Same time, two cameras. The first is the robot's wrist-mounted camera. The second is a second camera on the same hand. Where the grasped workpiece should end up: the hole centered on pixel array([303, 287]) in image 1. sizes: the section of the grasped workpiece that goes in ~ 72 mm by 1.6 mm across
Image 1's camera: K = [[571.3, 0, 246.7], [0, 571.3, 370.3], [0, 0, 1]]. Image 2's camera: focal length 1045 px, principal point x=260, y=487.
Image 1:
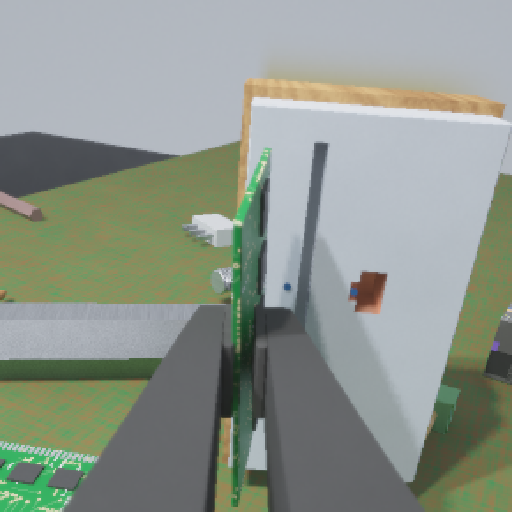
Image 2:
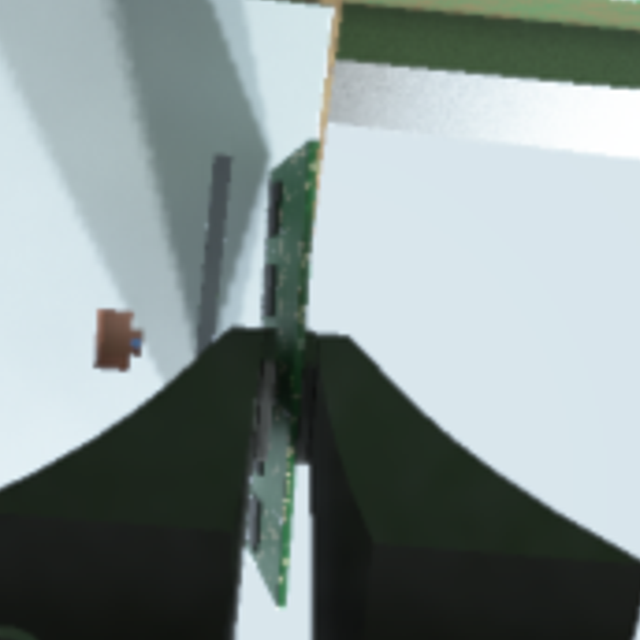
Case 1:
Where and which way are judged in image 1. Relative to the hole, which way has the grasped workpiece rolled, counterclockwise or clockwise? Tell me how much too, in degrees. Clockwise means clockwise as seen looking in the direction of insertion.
2.0° counterclockwise
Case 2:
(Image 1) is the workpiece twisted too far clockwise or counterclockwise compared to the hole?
counterclockwise
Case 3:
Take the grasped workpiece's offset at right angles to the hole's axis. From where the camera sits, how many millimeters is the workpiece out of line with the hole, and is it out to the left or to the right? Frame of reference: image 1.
11 mm, to the left
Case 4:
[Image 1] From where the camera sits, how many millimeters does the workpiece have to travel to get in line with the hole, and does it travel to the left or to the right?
11 mm, to the right
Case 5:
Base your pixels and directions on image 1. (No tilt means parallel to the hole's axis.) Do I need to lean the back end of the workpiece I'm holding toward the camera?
Yes.
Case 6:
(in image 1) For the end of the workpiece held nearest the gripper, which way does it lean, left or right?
left
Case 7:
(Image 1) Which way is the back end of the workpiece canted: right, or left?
It's canted left.
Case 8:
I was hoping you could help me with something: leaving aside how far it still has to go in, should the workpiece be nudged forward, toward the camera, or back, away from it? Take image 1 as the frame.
back
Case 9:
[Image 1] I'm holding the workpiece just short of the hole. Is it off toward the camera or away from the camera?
It's off toward the camera.
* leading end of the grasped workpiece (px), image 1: x=262, y=289
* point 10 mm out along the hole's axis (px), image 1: x=305, y=302
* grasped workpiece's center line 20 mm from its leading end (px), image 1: x=251, y=331
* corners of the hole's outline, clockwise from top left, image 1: x=314, y=141, x=329, y=142, x=295, y=402, x=284, y=401
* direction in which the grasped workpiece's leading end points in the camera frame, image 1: [0.15, -0.60, 0.78]
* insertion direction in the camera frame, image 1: [0.05, -0.50, 0.86]
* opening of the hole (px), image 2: x=204, y=349
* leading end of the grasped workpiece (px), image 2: x=261, y=364
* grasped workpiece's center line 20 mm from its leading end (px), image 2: x=276, y=372
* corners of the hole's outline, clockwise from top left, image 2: x=213, y=154, x=232, y=156, x=196, y=525, x=179, y=524
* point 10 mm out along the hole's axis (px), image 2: x=203, y=359
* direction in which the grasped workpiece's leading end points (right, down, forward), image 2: [-0.13, -0.18, 0.97]
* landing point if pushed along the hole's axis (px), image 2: x=260, y=359
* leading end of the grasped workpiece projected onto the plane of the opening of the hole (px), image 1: x=263, y=281
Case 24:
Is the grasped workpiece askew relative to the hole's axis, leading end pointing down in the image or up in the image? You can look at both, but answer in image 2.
down
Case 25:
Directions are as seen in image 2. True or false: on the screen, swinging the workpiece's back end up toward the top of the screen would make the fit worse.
True
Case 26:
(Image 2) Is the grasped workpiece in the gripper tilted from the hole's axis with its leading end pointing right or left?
left
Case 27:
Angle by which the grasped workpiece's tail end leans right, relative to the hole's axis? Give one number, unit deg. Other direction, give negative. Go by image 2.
6.0
